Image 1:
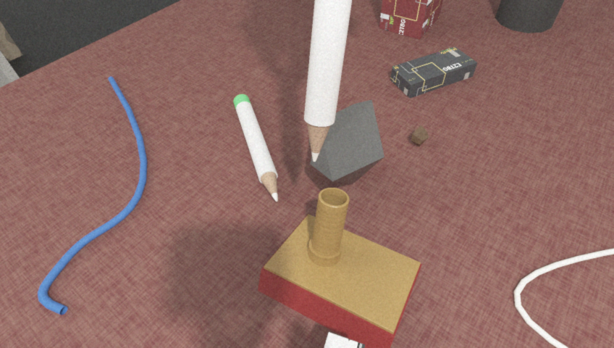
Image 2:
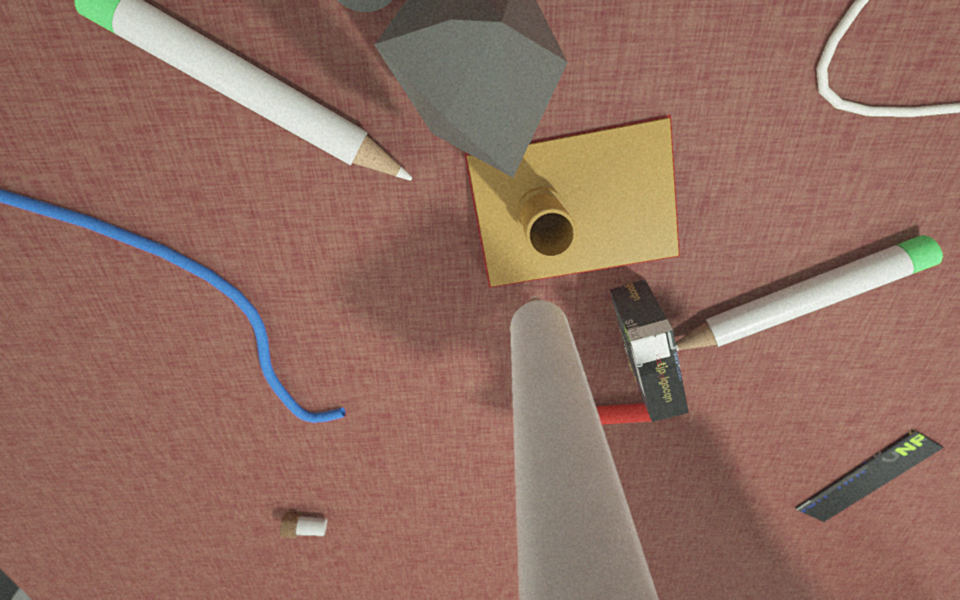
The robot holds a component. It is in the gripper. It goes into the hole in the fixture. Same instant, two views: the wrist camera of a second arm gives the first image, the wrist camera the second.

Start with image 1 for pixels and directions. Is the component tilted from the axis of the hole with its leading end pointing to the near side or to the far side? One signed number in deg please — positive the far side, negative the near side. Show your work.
Leading end at x=314, y=160
50 mm back along its center line: x=323, y=80
If it were straight, that would be at x=324, y=81
The difference has a component of 0.3 px to the far side
At about 0.73 px/mm, that's 0.3 / 0.73 = 0.4 mm
Its rear end leans asin(0.4 / 50) = 0° that way
Final answer: 0

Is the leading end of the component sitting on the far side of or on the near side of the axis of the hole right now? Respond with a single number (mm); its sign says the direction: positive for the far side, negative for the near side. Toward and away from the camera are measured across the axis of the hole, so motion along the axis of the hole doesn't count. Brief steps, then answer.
Image 1: leading end at x=314, y=160, hole at x=334, y=196
Image 2: leading end at x=534, y=298, hole at x=551, y=234
Let g be the gap along the axis, d the offset away from image 1's camera, and s the offset to the right in image 1
s ≈ -15.6 mm
In image 1 it looks 19.0 mm out along the axis: 0.79 g + 0.62 d + 0.02 s = 19.0
In image 2 it looks 17.3 mm out along the axis: 0.22 g - 0.97 d - 0.08 s = 17.3
Solving: g = 31.8 mm, d = -9.3 mm
Final answer: -9.3
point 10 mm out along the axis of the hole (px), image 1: x=336, y=184
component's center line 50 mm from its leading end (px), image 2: x=544, y=359
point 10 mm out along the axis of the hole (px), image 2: x=554, y=239
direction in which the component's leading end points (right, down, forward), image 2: [0.04, -0.32, 0.95]
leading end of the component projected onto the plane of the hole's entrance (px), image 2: x=529, y=273
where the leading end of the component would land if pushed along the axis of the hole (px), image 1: x=309, y=202

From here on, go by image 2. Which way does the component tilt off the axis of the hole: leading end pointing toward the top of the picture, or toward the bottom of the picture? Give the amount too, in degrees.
0°
